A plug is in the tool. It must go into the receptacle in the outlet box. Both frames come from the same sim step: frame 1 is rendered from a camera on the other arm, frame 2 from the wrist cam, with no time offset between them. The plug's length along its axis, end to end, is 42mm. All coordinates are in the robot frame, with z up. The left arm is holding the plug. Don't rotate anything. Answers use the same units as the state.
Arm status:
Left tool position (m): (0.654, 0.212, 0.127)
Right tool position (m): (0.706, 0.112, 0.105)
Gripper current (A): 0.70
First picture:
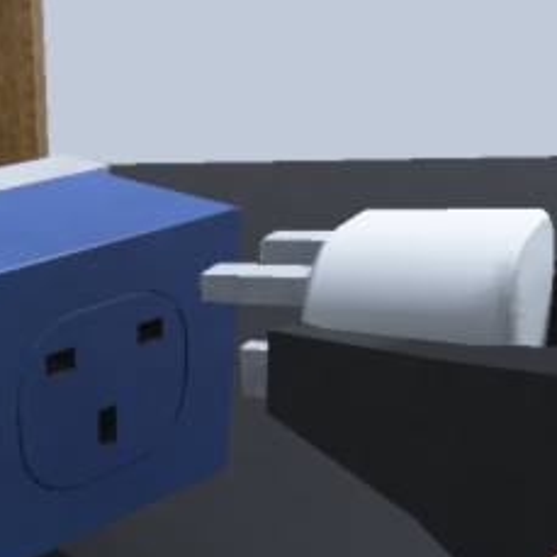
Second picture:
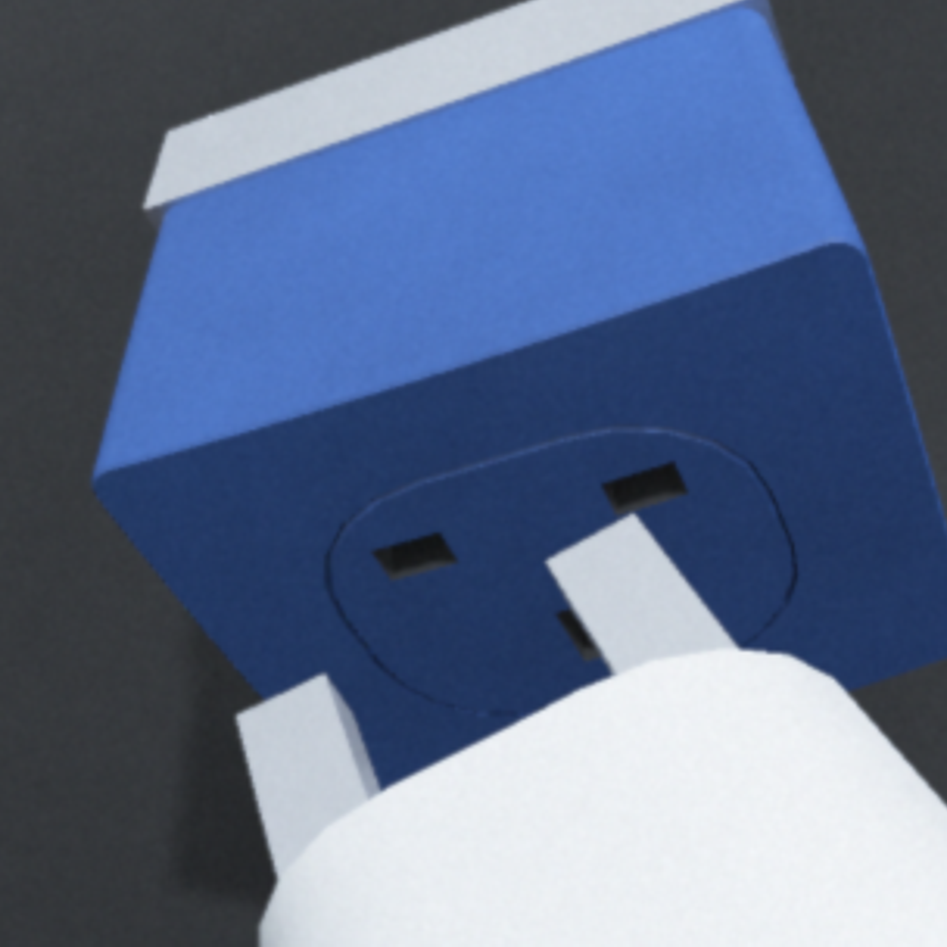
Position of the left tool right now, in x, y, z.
(0.654, 0.212, 0.127)

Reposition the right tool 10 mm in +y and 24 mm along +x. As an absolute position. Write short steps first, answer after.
Now at (0.706, 0.112, 0.105)
Move by (0.024, 0.010, 0.000)
x: 0.706 + 0.024 = 0.730
y: 0.112 + 0.010 = 0.122
z: 0.105 + 0.000 = 0.105
=> (0.730, 0.122, 0.105)
